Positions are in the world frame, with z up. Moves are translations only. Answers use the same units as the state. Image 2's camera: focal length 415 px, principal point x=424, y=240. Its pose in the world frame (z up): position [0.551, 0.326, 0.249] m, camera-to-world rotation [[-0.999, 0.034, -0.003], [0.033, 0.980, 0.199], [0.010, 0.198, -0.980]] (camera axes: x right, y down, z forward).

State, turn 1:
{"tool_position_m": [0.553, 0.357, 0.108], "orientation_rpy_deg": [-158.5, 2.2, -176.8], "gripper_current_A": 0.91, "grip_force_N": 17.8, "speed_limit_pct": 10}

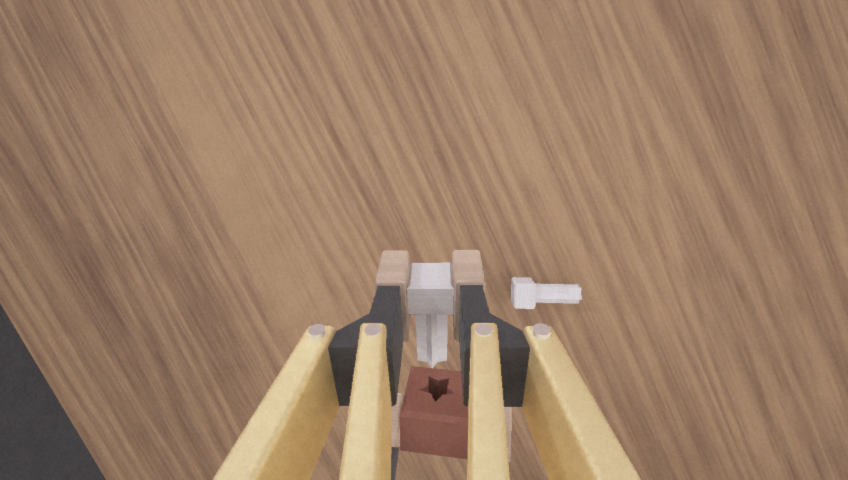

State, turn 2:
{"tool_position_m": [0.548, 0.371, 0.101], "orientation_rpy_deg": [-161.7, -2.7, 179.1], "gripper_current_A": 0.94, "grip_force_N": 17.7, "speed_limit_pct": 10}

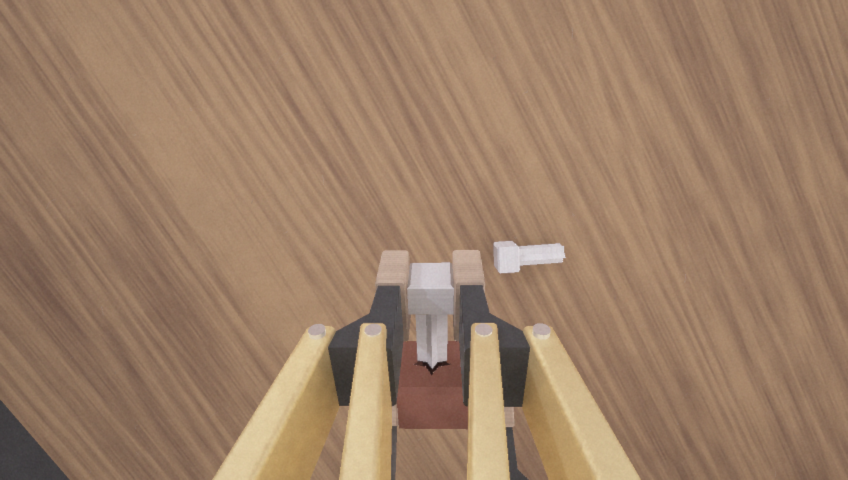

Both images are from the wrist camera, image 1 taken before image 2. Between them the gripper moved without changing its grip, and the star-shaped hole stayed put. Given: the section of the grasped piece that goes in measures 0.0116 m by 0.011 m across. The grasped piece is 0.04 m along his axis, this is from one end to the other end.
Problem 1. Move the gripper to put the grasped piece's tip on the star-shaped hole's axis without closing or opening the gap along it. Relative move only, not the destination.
[0.000, 0.000, 0.000]
